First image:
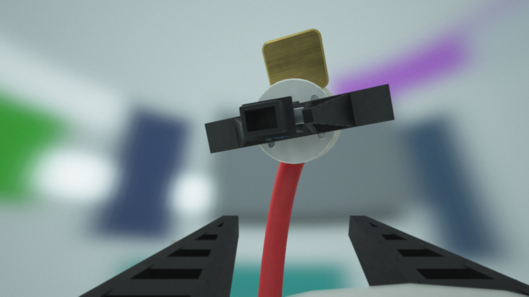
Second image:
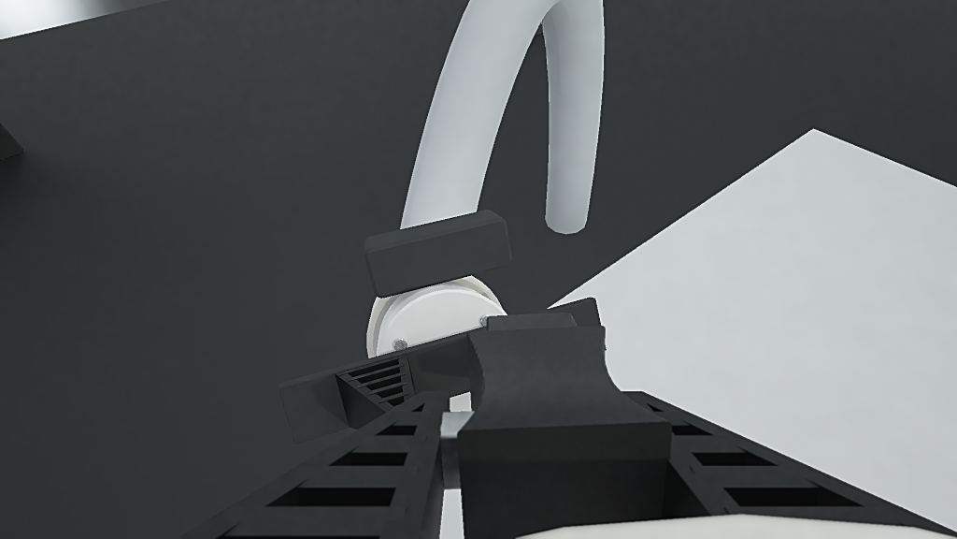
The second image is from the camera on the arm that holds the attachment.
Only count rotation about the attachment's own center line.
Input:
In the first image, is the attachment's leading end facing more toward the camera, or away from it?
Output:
Toward
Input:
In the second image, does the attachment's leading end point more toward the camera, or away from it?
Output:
Away
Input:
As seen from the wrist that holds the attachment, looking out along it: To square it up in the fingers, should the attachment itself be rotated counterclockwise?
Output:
No
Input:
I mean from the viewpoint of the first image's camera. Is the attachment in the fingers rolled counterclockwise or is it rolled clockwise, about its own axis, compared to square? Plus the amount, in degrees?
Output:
Clockwise, 2.7 deg
